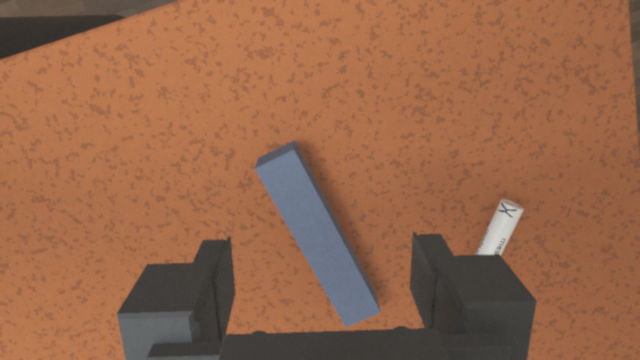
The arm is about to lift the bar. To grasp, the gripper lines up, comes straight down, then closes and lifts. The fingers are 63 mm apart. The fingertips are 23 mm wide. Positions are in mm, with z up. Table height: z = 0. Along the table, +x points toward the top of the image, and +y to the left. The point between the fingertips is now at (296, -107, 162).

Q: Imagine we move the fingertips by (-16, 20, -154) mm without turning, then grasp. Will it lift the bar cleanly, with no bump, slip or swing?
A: Yes

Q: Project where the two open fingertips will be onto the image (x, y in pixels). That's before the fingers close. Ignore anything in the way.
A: (237, 170) and (331, 168)

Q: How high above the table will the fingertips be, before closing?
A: 8 mm
